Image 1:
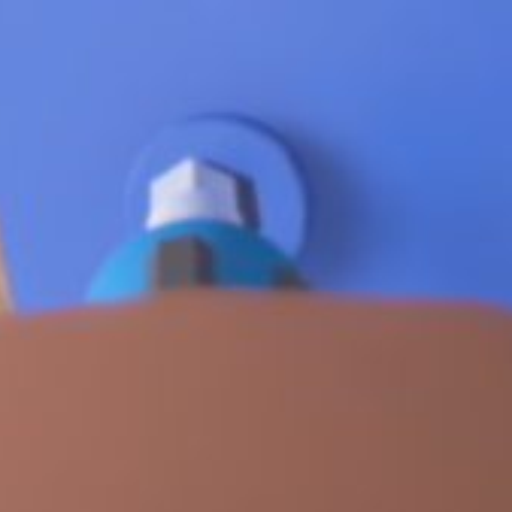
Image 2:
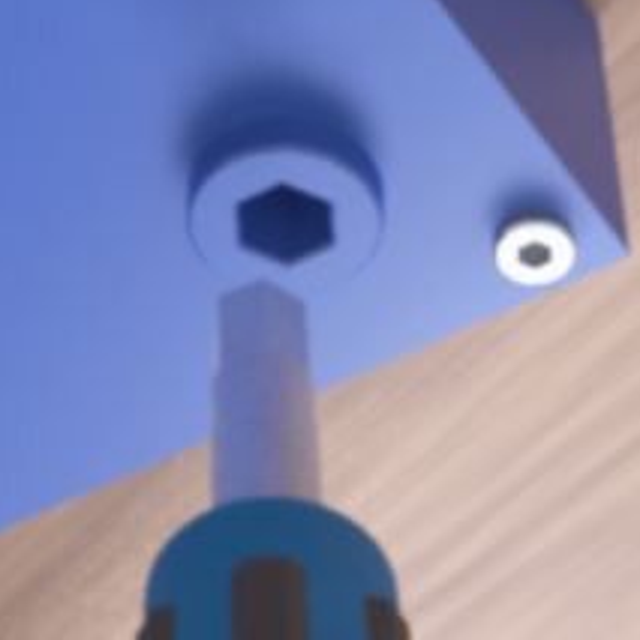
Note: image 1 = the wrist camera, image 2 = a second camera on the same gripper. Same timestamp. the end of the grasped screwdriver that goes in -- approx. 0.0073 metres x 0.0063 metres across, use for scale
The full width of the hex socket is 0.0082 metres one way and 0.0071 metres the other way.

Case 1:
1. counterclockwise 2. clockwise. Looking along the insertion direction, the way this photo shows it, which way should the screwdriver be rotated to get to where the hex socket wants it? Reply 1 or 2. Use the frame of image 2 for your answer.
1
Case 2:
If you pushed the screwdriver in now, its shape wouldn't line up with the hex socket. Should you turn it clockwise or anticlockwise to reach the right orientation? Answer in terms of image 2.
Turn it anticlockwise.
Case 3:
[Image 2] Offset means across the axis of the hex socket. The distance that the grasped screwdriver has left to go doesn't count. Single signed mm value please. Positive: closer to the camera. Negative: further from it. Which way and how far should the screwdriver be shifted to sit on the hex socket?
1.0
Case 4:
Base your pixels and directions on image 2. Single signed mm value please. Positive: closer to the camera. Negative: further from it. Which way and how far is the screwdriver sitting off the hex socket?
-1.0
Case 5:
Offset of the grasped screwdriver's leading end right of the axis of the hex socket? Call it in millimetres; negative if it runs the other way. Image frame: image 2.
-1.6
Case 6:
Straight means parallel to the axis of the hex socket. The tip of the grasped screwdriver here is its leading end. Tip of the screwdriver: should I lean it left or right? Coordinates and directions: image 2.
Right.
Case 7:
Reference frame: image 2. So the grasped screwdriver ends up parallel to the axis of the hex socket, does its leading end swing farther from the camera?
no
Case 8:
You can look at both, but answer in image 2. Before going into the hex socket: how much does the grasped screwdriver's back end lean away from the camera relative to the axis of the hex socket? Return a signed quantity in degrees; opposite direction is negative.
-12.3
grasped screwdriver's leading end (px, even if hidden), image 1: (193, 203)
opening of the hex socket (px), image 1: (215, 211)
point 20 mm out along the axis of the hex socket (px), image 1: (172, 246)
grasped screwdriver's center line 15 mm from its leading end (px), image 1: (196, 256)
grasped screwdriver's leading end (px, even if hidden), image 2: (259, 317)
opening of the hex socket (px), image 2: (284, 225)
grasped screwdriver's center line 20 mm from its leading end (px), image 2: (266, 474)
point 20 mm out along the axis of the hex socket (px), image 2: (278, 415)
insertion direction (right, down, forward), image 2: [0.07, -0.57, 0.82]
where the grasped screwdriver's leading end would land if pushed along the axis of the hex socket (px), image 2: (263, 233)
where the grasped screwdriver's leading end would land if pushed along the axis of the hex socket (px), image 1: (212, 188)
